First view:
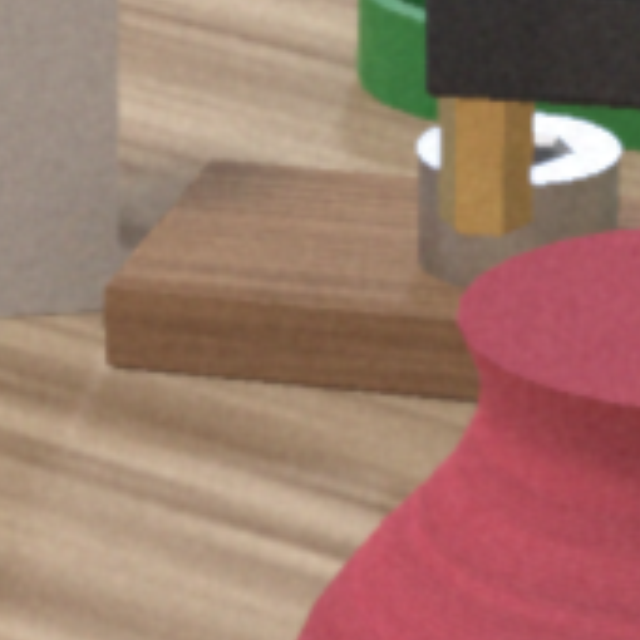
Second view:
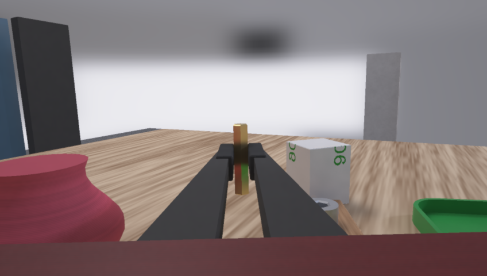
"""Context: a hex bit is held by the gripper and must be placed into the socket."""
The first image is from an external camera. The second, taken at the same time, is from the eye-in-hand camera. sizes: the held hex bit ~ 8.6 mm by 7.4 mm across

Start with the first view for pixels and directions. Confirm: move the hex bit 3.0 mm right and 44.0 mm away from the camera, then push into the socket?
Not yet. Roll the hex bit 4 degrees clockwise, as seen from its tail end. Then make that move, and slide it straight in.
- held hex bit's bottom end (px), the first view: [485, 222]
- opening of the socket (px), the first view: [518, 147]
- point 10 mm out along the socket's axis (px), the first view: [520, 49]
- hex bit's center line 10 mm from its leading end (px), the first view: [486, 117]
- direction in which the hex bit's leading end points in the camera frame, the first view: [-0.03, 0.95, 0.30]
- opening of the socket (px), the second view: [320, 203]
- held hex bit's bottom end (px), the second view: [241, 193]
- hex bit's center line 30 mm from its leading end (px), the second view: [240, 138]
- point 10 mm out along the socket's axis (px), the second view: [320, 186]
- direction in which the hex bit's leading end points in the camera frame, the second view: [0.02, 0.99, 0.16]
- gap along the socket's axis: 8.7 mm
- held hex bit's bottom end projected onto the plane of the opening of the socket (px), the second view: [242, 208]
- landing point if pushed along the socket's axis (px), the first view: [484, 313]
